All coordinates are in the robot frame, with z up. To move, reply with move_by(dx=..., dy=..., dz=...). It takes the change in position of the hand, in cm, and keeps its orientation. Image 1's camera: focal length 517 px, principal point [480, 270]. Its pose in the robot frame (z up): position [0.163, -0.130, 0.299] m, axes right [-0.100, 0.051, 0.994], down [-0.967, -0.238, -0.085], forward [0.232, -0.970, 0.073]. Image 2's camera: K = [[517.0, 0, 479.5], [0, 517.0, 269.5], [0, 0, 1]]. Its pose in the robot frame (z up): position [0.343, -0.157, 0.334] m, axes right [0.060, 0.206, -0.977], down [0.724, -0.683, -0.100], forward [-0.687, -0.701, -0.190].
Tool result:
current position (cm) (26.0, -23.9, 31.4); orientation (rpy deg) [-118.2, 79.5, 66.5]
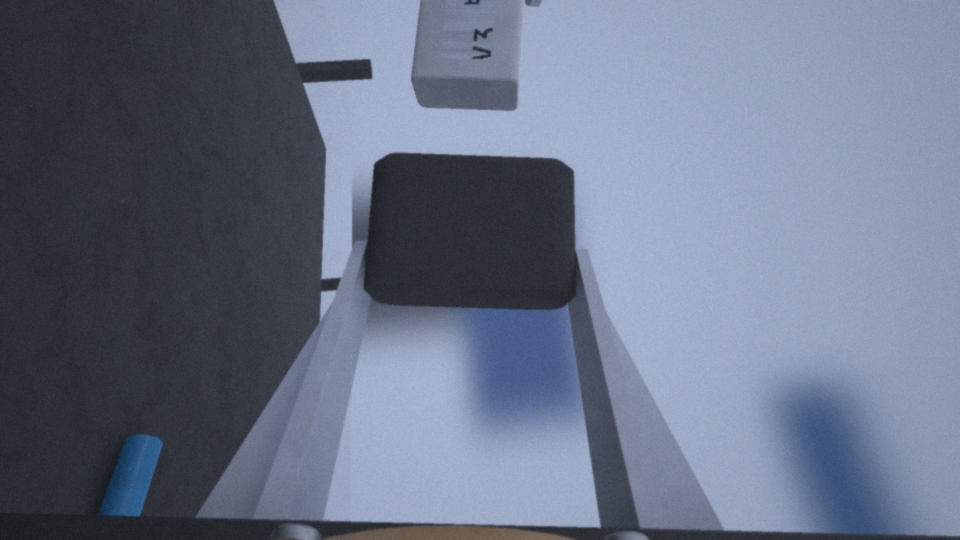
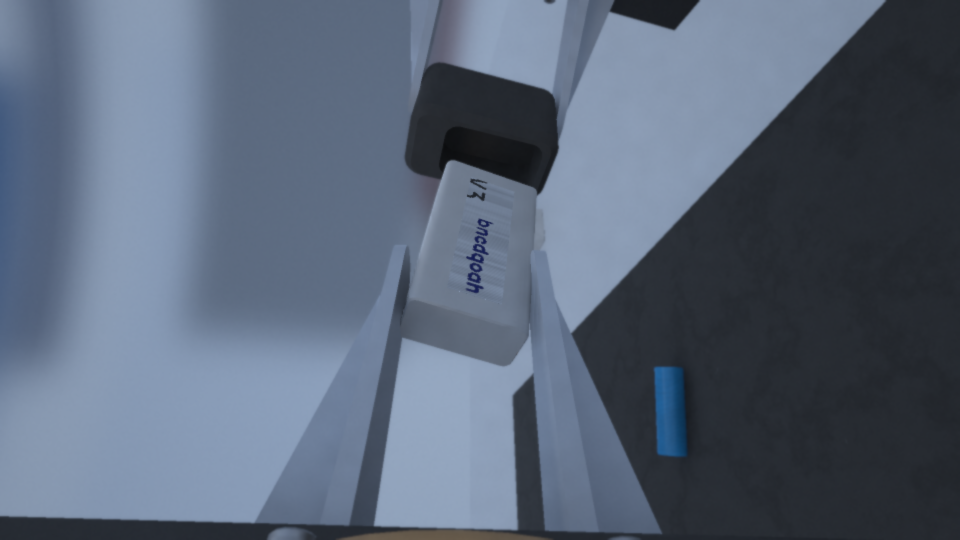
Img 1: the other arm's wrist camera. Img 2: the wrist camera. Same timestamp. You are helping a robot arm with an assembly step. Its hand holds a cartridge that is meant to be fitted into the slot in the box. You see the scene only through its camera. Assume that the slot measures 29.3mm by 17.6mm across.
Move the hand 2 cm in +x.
move_by(dx=2.0, dy=0.0, dz=0.0)
